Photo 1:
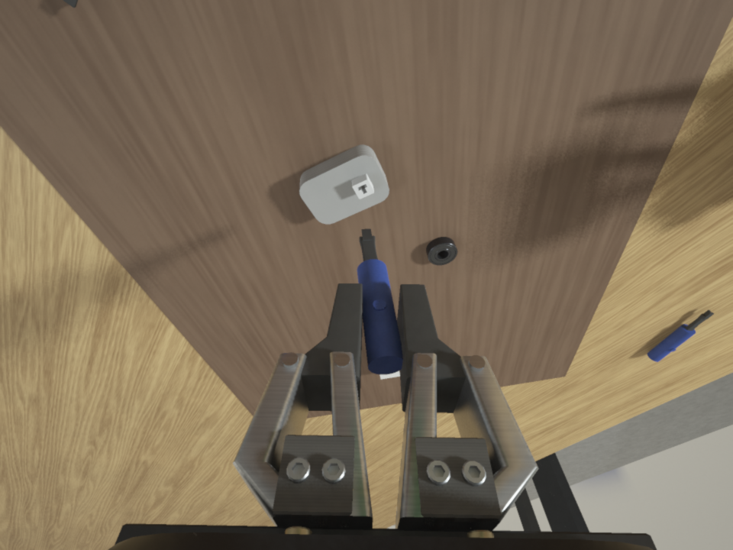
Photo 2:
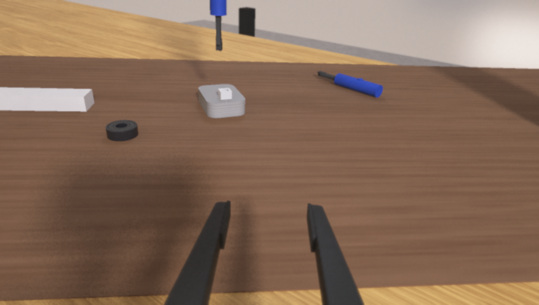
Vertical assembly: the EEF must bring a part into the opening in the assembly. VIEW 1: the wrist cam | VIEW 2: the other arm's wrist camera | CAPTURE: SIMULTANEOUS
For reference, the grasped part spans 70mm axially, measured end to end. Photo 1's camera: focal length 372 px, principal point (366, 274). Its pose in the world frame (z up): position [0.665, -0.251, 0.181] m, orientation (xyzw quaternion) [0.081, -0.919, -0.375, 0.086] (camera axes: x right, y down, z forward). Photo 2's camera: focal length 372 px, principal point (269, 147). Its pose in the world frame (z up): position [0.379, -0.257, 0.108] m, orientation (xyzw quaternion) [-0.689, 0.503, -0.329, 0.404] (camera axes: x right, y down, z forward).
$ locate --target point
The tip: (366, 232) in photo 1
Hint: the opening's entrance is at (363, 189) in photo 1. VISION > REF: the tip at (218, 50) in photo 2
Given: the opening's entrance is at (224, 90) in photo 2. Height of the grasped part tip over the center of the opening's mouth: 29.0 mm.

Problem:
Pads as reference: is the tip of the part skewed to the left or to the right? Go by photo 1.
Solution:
Left

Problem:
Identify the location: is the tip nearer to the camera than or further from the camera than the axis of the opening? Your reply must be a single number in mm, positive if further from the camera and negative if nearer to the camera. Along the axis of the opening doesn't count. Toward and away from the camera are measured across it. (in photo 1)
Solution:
4.2

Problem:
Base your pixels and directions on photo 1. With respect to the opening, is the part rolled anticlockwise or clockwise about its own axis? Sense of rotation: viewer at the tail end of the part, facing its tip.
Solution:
Clockwise
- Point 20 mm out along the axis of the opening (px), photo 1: (367, 212)
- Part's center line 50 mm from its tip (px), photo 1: (379, 317)
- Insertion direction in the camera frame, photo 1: [-0.10, -0.70, 0.70]
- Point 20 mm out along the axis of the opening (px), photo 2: (224, 63)
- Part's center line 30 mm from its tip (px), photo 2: (218, 6)
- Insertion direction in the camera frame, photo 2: [-0.05, 0.89, 0.46]
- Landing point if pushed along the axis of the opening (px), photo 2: (219, 89)
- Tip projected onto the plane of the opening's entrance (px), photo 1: (360, 197)
